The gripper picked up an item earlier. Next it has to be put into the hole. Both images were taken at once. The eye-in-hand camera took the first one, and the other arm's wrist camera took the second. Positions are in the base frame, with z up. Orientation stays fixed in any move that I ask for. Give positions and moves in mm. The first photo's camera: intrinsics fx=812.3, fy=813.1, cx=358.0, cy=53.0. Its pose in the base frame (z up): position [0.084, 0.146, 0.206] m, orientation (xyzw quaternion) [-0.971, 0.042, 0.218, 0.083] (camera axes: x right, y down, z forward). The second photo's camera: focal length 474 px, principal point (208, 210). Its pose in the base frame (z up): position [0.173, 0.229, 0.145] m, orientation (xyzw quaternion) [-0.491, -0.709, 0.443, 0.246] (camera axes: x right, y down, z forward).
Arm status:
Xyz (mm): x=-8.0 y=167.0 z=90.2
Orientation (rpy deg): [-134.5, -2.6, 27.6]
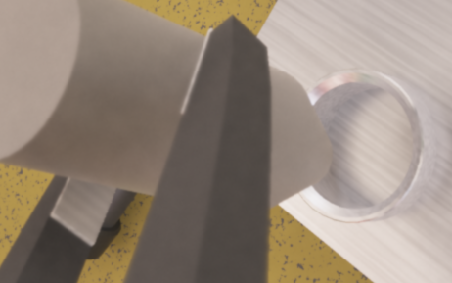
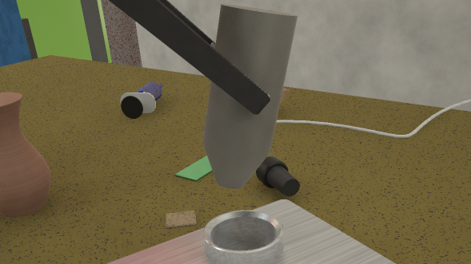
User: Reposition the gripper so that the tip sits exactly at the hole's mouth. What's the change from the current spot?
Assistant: x=-2.0 y=4.0 z=-24.6
